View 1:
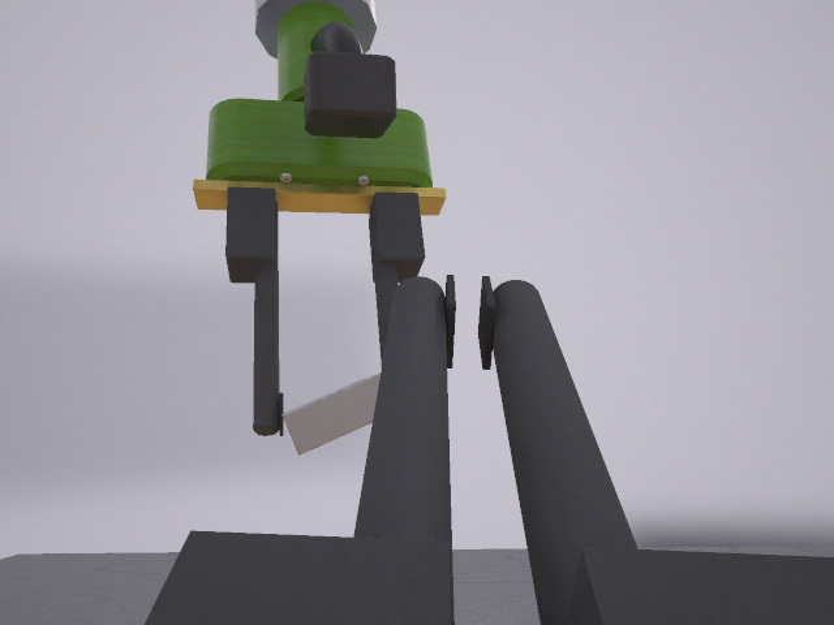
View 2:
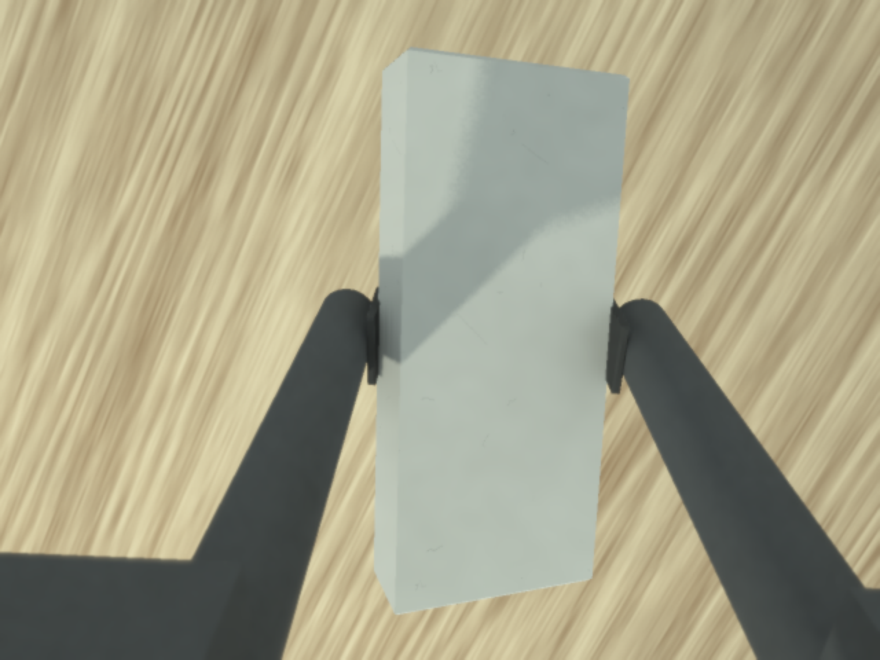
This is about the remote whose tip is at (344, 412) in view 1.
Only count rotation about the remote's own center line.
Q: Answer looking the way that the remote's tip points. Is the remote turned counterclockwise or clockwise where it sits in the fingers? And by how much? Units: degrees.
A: 21° clockwise
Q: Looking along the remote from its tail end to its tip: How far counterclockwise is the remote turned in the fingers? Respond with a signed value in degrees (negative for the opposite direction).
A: -21
